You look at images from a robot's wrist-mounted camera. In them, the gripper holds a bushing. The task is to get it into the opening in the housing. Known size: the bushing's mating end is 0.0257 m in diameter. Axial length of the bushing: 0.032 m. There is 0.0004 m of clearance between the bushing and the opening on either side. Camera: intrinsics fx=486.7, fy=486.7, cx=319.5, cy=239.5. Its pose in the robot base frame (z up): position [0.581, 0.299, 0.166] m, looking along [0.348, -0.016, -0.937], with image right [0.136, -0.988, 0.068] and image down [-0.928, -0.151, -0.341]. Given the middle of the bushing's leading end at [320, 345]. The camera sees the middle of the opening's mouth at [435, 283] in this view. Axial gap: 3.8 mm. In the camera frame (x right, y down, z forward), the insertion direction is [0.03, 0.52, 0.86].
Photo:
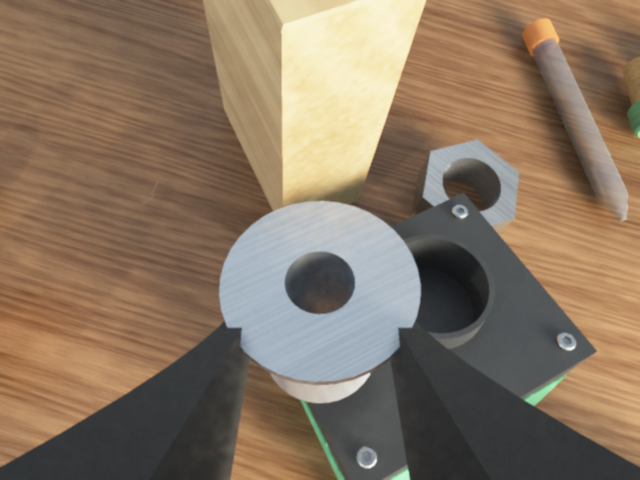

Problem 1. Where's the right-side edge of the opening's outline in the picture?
[489, 294]
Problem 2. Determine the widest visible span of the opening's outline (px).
108 px
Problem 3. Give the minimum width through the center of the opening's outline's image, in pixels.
92 px
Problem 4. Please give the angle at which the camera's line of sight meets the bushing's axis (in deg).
20.0 deg
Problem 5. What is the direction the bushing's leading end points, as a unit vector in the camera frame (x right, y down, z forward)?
[0.00, 0.53, 0.85]
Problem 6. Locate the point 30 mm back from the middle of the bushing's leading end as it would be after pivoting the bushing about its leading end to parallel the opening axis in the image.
[314, 288]
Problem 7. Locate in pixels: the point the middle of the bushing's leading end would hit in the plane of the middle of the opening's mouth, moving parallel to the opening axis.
[320, 350]
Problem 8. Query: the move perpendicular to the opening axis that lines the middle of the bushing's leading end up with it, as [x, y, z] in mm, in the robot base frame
[20.8, -26.5, -0.4]
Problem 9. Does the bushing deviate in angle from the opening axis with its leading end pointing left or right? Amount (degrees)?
left, 1.5 deg
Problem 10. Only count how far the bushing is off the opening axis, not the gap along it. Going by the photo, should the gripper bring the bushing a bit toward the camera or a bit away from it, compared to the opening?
A bit away from the camera, 23 mm.
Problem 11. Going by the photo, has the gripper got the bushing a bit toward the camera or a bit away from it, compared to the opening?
A bit toward the camera, 23 mm.
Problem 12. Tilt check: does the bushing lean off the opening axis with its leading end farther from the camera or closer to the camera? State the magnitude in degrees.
closer, 1.5 deg
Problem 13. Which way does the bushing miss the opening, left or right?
left
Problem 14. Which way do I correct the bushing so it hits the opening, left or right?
right
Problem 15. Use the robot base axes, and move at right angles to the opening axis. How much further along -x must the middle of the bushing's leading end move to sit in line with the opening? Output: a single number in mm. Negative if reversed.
-21
